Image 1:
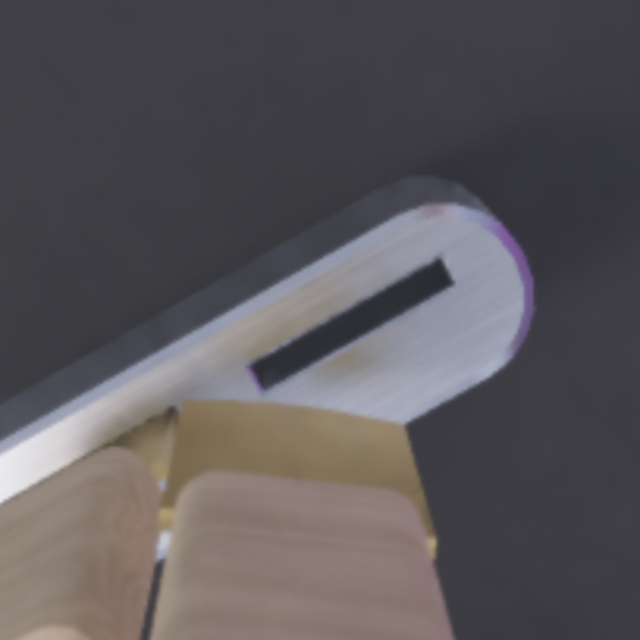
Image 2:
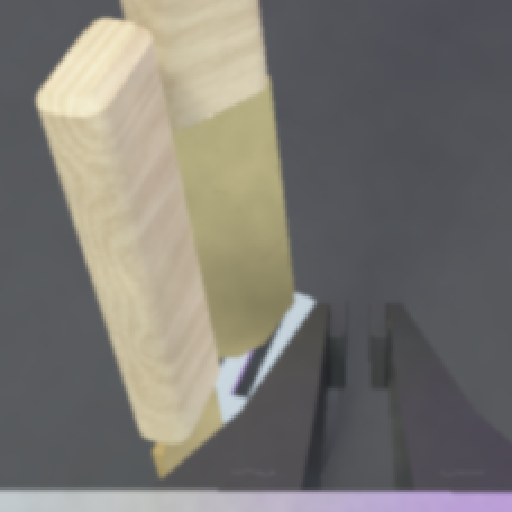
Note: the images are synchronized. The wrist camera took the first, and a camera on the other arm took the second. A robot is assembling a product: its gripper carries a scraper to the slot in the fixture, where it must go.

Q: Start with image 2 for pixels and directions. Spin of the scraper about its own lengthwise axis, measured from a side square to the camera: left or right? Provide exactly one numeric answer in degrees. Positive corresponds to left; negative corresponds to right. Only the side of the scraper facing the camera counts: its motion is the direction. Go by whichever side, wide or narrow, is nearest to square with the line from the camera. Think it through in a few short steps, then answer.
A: Across its tip, its midline runs from [236, 357] to [263, 341]
Square to the camera, that would run from [233, 351] to [266, 346]
So it's rolled about 26° right
Answer: -26
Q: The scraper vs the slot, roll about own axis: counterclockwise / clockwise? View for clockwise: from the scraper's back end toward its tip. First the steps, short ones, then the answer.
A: Across its tip, its midline runs from [236, 357] to [263, 341]
Matched to the slot, that would run from [244, 361] to [255, 336]
So it's rolled about 36° clockwise
Answer: clockwise
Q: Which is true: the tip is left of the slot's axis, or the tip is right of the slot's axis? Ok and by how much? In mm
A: 1.9 mm left
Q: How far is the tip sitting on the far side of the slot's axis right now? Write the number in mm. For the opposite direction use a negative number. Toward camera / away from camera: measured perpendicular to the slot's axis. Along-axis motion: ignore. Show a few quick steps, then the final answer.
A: Tip at [250, 349], slot at [258, 353]
Gap along the axis ≈ 14.7 mm
Pushed straight in, it lands at [256, 388]
Its miss has a component of 34.3 px closer to the camera
Scale that way ≈ 3.29 px/mm
Offset = 34.3 / 3.29 = 10.4 mm
Answer: -10.4
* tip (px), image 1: [292, 409]
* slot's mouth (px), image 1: [351, 325]
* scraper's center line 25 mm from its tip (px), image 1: [293, 447]
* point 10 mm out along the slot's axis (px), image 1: [354, 336]
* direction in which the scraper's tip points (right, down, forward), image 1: [0.00, -0.28, 0.96]
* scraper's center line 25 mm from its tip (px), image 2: [237, 273]
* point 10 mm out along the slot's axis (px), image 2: [254, 326]
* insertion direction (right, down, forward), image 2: [0.04, 0.65, 0.76]
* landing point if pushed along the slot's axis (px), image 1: [291, 389]
